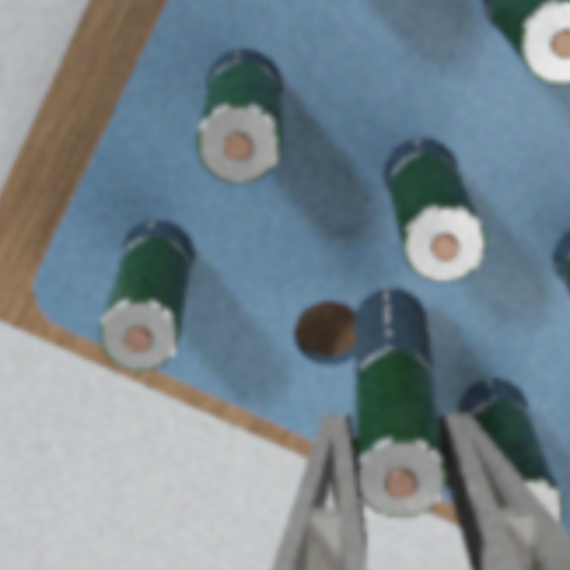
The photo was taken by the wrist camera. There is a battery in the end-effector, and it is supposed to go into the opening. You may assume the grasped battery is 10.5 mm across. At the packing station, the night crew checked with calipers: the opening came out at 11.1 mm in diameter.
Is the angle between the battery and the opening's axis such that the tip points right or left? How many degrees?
Right, 3°
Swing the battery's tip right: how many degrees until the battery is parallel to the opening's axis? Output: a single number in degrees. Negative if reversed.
-3
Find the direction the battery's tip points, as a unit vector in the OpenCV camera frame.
[0.05, -0.34, 0.94]
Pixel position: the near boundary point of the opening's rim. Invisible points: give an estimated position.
(324, 301)
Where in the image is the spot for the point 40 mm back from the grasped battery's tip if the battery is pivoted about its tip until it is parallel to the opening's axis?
(418, 462)
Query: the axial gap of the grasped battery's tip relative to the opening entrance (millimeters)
12.0 mm
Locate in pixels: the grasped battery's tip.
(390, 320)
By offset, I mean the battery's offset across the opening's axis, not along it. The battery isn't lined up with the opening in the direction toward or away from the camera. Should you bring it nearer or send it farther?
Farther
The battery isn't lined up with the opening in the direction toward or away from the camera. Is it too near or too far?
Too near
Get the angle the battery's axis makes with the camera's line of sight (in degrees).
24°
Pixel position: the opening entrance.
(329, 333)
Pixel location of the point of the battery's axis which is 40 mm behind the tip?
(399, 462)
